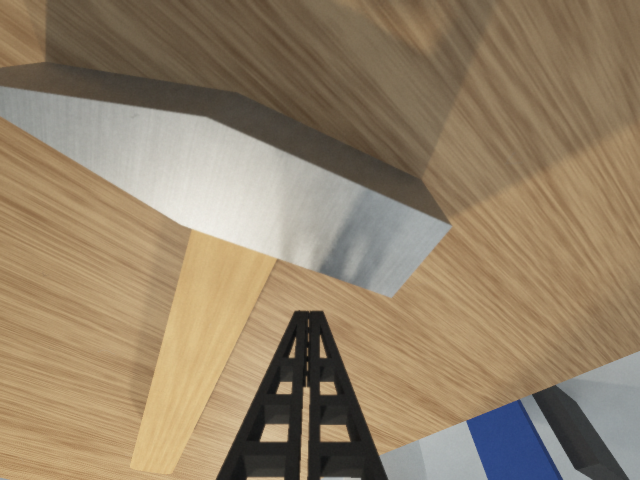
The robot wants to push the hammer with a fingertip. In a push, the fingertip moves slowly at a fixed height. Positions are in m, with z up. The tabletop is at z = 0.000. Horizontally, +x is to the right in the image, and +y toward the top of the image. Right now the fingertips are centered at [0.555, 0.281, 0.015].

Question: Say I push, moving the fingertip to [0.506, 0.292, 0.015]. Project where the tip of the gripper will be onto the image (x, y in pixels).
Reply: [181, 294]

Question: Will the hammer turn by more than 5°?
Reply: Yes

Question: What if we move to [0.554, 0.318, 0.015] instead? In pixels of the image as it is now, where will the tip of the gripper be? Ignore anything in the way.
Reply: [304, 238]
